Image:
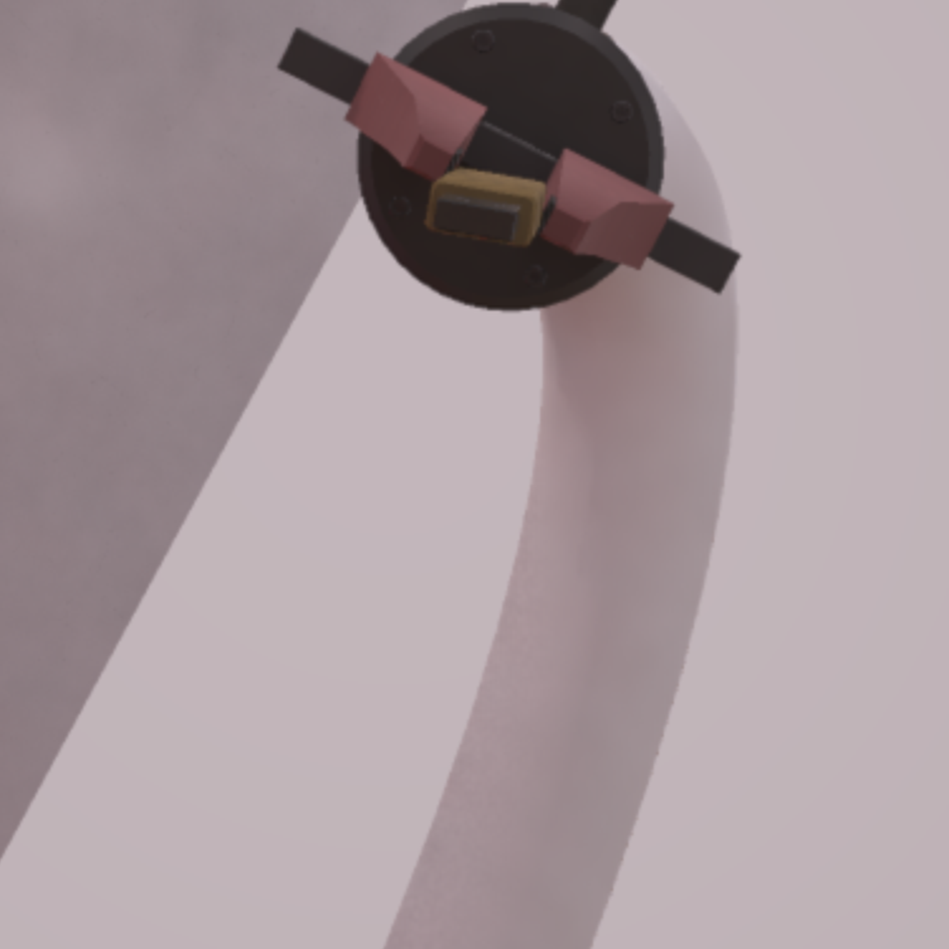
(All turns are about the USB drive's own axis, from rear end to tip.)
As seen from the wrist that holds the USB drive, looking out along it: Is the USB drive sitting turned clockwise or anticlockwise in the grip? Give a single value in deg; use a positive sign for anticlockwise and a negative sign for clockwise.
-17

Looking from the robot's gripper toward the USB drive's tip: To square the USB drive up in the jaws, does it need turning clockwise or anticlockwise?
anticlockwise

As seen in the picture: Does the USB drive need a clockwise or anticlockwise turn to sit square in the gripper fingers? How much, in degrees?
clockwise, 17 deg
